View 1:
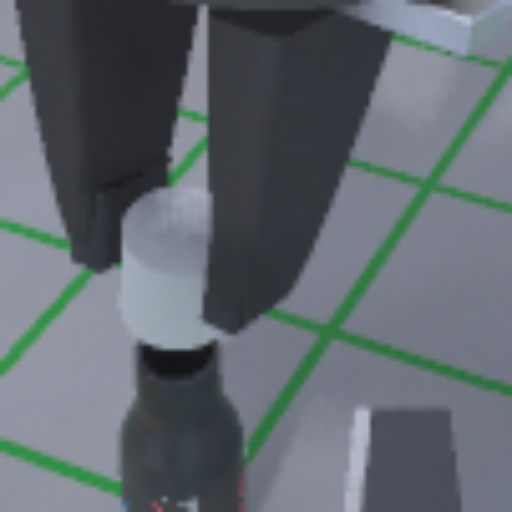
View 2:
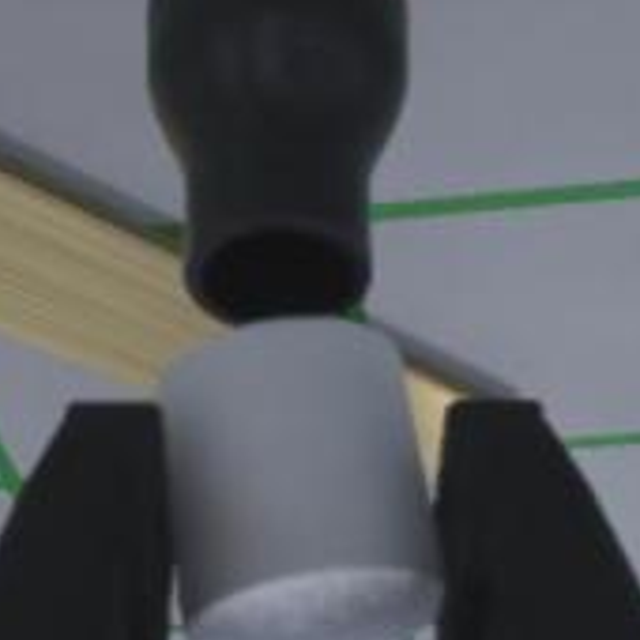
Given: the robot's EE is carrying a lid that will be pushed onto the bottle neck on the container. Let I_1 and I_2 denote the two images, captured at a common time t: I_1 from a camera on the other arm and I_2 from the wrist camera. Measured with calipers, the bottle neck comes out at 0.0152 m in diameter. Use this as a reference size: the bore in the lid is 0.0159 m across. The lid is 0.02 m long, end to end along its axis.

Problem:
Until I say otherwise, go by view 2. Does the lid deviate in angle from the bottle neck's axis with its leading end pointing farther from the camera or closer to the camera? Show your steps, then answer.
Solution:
Leading end at (276, 382)
10 mm back along its center line: (296, 500)
If it were straight, that would be at (276, 496)
The difference has a component of 6.0 px farther from the camera
At about 6.66 px/mm, that's 6.0 / 6.66 = 0.9 mm
Its back end leans asin(0.9 / 10) = 5° that way, so its leading end points closer to the camera
Answer: Closer
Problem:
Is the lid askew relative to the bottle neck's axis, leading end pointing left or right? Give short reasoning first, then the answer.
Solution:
Leading end at (276, 382)
10 mm back along its center line: (296, 500)
If it were straight, that would be at (276, 496)
The difference has a component of 20.4 px right
At about 13.55 px/mm, that's 20.4 / 13.55 = 1.5 mm
Its back end leans asin(1.5 / 10) = 9° that way, so its leading end points left
Answer: Left
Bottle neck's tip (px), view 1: (177, 351)
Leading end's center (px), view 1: (177, 305)
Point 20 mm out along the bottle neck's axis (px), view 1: (173, 264)
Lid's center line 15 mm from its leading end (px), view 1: (180, 248)
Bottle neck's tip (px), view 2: (277, 281)
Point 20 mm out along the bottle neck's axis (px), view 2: (277, 499)
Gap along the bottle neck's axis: 10.1 mm
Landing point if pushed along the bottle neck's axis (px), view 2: (276, 275)
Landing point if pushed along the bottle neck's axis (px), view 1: (179, 348)
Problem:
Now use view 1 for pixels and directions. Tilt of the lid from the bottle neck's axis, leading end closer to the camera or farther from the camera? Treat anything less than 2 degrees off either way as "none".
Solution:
Farther
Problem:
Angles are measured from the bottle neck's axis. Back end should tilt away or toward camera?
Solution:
away
